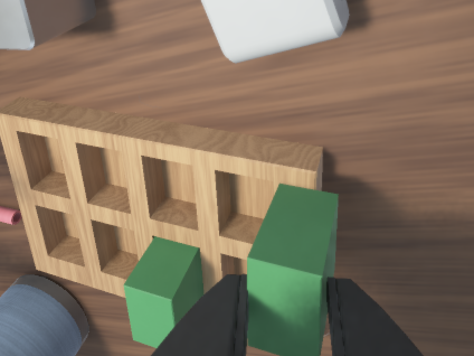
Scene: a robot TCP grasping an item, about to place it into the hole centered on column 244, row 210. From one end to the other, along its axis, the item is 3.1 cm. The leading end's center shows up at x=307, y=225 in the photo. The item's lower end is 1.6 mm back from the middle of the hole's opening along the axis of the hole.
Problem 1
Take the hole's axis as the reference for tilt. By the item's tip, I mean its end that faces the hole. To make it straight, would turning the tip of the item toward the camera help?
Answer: Yes

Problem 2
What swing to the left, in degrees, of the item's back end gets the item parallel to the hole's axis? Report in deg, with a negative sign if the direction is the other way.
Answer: -2

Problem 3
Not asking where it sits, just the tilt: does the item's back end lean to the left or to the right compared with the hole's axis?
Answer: Left

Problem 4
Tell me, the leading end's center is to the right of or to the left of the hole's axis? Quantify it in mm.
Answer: Right, 19.7 mm

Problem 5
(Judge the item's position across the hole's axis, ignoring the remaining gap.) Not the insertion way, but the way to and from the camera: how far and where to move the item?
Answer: 6.4 mm farther from the camera

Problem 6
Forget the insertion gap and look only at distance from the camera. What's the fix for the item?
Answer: Move it away from the camera.
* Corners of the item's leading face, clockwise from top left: x=279, y=182, x=338, y=193, x=334, y=268, x=278, y=254
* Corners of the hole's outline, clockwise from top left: x=214, y=169, x=272, y=181, x=273, y=249, x=219, y=236
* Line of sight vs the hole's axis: 47 degrees
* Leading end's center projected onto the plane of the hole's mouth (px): x=308, y=221
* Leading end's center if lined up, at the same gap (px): x=242, y=213
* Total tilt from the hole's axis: 7 degrees
